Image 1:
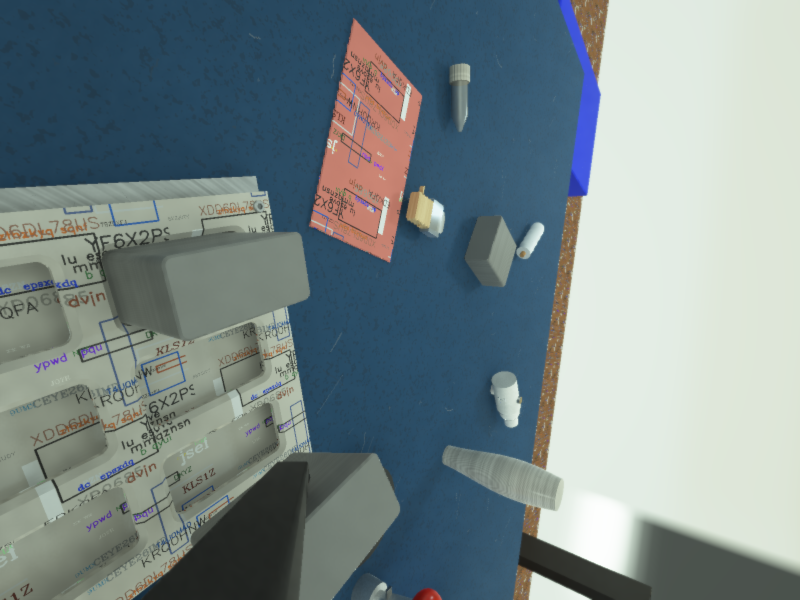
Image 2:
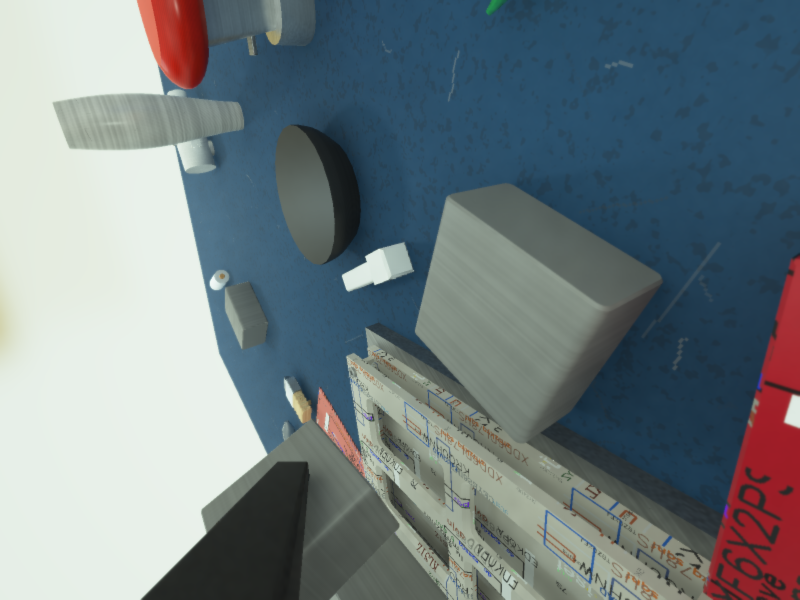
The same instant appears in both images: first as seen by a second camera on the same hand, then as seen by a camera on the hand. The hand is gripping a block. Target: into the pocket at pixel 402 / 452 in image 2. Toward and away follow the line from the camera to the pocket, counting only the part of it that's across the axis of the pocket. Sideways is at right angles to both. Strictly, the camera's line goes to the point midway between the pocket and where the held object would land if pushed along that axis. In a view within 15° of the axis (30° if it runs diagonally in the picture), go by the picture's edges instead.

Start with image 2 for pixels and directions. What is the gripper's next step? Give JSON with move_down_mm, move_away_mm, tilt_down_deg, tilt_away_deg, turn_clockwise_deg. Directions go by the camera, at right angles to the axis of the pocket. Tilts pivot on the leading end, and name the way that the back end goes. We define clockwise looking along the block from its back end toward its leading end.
{"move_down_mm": 4.3, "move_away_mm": 13.3, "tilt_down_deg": -13, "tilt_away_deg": -14, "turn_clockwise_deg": 3}
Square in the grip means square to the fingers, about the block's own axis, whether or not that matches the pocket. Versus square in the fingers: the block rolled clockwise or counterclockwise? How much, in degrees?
Counterclockwise, 3 degrees
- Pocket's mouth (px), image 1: (231, 455)
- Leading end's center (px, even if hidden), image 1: (261, 515)
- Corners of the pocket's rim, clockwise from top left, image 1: (163, 463), (274, 401), (283, 449), (180, 520)
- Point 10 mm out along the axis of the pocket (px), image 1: (246, 463)
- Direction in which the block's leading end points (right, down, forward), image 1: [-0.74, 0.22, 0.64]
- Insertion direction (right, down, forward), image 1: [-0.81, -0.10, 0.58]
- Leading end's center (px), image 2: (352, 467)
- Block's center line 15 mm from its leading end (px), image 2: (316, 499)
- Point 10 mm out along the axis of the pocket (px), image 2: (380, 465)
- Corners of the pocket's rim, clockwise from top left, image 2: (367, 400), (439, 462), (442, 514), (374, 445)
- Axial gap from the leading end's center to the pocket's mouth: 0.0238 m
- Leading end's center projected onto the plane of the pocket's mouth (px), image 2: (409, 435)
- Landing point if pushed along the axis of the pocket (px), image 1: (224, 491)
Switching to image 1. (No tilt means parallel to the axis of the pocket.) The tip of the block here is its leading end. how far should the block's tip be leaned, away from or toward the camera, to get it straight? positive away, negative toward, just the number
-16°
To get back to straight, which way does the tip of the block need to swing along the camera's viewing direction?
Toward the camera
